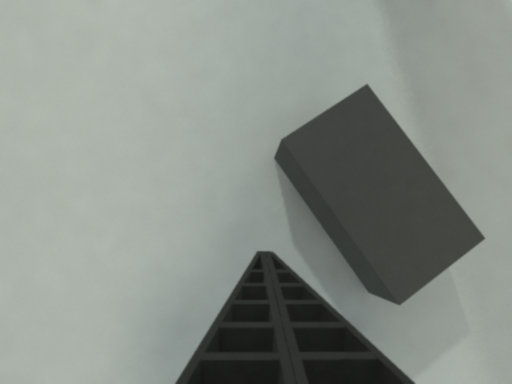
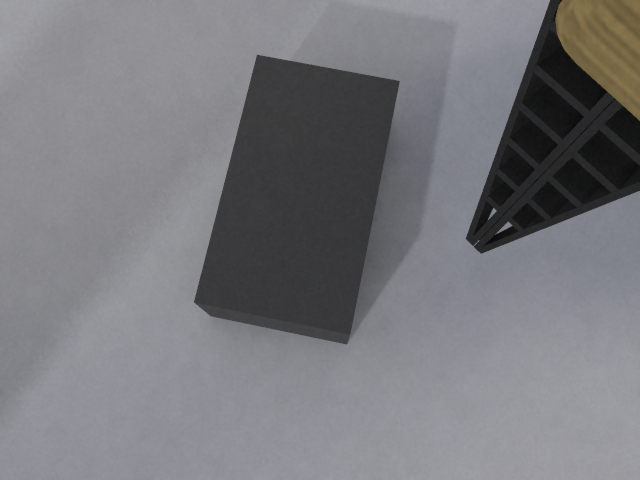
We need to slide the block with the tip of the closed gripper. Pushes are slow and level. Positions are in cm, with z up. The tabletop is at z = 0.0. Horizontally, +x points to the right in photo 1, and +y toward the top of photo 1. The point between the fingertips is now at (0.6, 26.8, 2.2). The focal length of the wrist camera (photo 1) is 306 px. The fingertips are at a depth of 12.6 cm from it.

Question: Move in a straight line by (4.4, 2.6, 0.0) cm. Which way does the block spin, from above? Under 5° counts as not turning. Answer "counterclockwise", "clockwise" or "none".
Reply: none

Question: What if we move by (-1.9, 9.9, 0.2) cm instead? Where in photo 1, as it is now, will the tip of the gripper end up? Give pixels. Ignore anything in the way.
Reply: (222, 34)

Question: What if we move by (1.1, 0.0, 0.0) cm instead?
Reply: (290, 257)

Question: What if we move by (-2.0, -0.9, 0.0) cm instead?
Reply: (216, 280)

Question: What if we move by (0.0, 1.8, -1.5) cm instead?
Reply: (262, 217)
